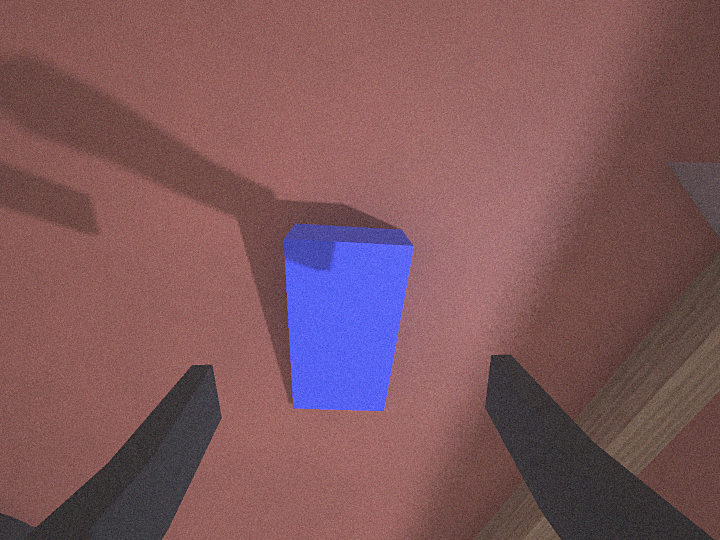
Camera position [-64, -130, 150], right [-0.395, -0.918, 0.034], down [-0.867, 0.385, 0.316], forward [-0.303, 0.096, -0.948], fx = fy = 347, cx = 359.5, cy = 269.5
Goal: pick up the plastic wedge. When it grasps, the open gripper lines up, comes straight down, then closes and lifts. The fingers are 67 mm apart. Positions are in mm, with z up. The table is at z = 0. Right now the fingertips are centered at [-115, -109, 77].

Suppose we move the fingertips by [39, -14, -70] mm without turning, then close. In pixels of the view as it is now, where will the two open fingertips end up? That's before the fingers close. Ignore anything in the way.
[259, 191] and [426, 188]

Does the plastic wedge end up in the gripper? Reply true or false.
false

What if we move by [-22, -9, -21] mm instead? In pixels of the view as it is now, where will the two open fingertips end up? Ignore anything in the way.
[300, 393] and [508, 386]

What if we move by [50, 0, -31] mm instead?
[165, 190] and [399, 185]

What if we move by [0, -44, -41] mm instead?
[372, 269] and [563, 264]

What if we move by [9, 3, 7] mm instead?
[172, 384] and [474, 373]
